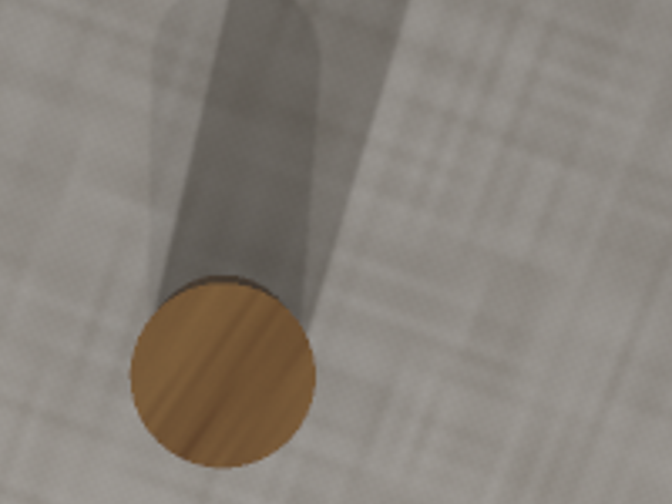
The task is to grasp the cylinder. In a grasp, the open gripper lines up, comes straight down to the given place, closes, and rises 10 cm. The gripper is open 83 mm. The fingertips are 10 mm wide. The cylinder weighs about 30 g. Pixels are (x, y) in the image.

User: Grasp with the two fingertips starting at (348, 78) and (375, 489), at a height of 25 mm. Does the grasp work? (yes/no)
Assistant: no
